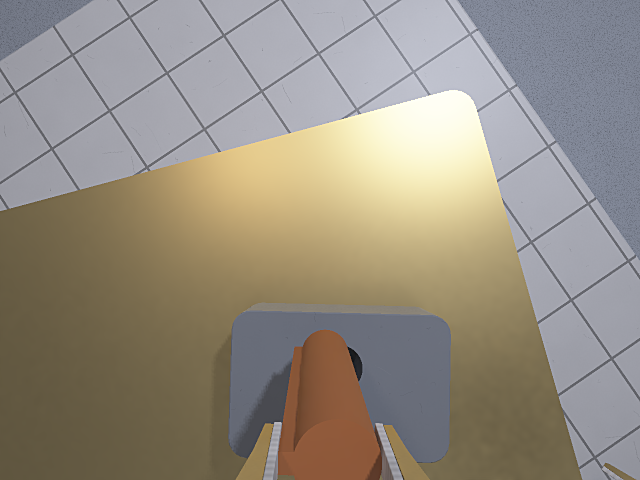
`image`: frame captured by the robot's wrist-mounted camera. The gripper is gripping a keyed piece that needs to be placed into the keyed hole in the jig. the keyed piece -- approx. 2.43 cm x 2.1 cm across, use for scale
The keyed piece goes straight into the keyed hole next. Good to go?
Not yet. Tilt the keyed piece's rear end 3° toward the top of the picture, pivoting on its tip. Shift the keyed piece 8 mm right and 14 mm toward the bottom of the picture. Then guide it straight in.
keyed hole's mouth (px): (339, 368)
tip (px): (324, 352)
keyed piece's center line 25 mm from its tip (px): (326, 367)
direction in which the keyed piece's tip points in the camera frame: [-0.02, -0.01, 1.00]
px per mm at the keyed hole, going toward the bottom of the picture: 2.0
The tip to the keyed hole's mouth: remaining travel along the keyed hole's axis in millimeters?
Can't tell exactly from nearly end-on: probably 18 to 45 mm. A side view would help.
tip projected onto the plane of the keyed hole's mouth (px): (324, 341)
